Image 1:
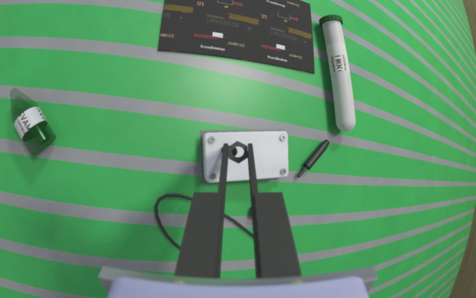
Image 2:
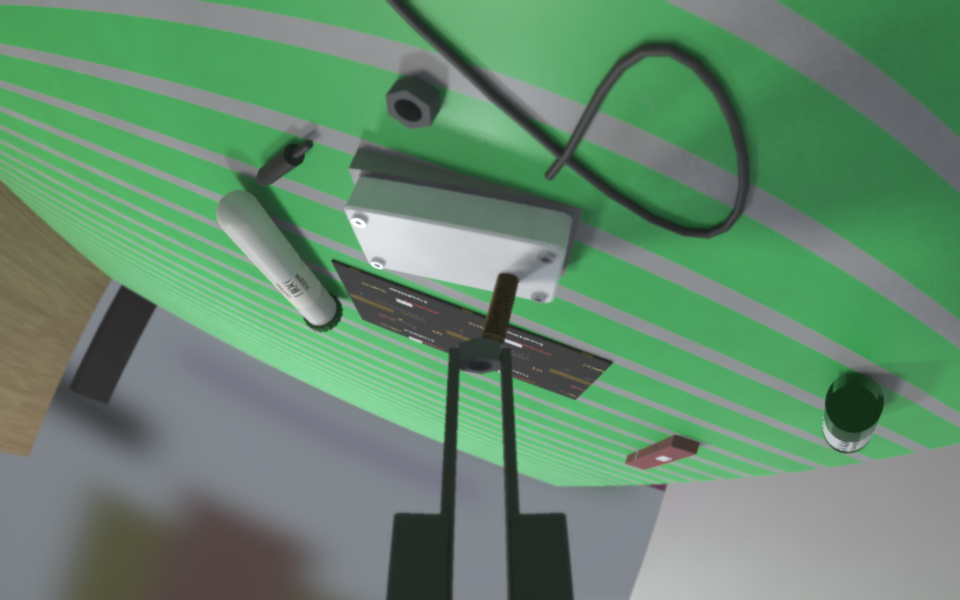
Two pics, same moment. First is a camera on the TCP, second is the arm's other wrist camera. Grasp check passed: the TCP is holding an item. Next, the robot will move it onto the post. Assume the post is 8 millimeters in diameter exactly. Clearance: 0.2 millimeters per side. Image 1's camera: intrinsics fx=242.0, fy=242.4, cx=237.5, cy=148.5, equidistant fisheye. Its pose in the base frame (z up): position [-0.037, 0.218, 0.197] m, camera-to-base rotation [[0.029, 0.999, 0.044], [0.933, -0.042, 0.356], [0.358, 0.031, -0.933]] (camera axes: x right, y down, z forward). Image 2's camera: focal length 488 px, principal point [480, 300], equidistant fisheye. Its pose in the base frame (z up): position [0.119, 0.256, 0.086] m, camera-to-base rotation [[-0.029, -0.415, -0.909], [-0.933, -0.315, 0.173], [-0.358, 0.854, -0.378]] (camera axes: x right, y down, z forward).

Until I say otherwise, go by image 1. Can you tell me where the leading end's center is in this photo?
[237, 151]
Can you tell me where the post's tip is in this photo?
[232, 151]
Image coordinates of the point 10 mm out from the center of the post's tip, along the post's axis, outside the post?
[235, 152]
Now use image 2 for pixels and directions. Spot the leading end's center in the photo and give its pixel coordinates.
[480, 346]
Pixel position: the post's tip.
[492, 340]
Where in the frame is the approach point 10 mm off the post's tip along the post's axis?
[485, 369]
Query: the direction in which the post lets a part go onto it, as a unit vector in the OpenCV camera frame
[0.24, -0.89, 0.40]
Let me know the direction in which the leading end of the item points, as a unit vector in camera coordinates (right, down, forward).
[0.00, -0.87, 0.49]
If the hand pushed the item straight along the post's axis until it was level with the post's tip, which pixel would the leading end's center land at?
[482, 337]
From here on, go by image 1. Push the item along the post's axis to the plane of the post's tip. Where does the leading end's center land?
[236, 151]
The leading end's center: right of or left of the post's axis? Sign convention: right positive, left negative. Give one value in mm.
3.4
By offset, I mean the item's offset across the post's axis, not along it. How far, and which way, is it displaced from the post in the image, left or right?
3.4 mm right
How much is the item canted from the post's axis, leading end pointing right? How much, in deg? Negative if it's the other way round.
14
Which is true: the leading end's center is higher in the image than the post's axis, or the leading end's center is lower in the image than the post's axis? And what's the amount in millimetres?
Higher, 0.3 mm
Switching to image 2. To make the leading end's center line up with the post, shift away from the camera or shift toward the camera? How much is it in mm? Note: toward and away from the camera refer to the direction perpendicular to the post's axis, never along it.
Toward, 0.5 mm
